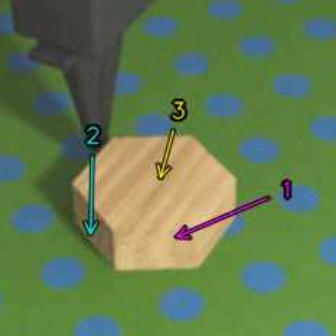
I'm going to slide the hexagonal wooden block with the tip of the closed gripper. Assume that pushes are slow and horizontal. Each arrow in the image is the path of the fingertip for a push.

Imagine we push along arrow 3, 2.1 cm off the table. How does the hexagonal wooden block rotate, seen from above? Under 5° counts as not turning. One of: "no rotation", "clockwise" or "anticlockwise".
no rotation
